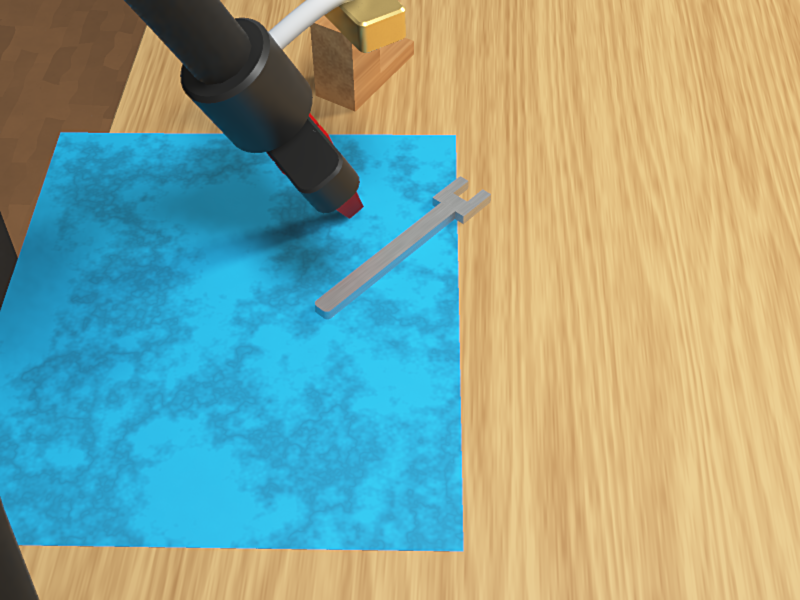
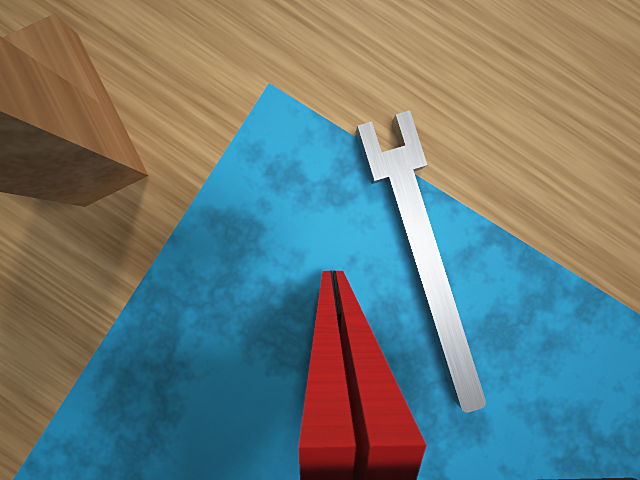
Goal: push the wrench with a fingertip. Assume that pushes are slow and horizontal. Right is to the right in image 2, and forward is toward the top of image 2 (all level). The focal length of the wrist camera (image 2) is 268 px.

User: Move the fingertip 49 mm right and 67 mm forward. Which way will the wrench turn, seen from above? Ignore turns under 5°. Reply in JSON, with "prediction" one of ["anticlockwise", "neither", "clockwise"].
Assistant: {"prediction": "clockwise"}

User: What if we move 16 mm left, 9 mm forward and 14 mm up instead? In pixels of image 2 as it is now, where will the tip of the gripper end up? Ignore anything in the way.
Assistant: (302, 264)

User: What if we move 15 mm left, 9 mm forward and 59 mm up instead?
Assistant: (300, 275)
